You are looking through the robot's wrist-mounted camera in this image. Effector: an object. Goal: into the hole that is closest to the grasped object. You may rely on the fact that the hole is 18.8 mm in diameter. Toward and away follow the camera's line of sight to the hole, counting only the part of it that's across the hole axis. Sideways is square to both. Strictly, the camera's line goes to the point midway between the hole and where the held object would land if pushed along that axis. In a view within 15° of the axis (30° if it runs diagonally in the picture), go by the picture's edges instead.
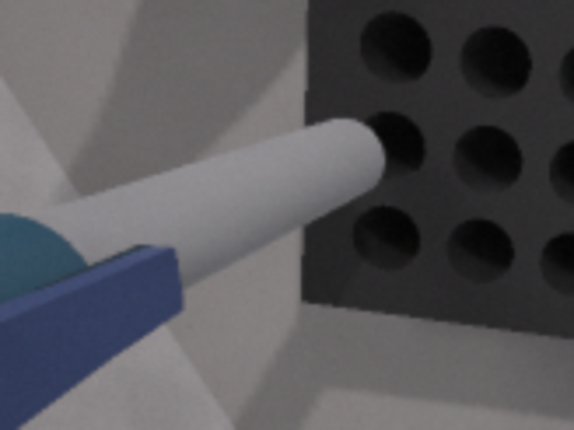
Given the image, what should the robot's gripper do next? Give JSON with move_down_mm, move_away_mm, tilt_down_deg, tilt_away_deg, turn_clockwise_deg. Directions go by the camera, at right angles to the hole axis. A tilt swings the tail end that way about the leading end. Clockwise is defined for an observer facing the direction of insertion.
{"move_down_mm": 2.4, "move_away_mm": 1.3, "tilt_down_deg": 1, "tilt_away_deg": -2, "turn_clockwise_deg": 0}

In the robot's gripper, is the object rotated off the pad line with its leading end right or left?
right

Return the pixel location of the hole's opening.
(391,146)

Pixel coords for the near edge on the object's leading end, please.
(377,141)

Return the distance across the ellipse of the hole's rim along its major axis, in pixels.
73 px

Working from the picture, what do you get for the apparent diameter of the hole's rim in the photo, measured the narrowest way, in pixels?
66 px

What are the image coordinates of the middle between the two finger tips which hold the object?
(62,275)

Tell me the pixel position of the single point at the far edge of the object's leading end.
(319,170)

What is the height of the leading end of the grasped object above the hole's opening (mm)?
28 mm

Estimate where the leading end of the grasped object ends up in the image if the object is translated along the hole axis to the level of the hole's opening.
(390,136)
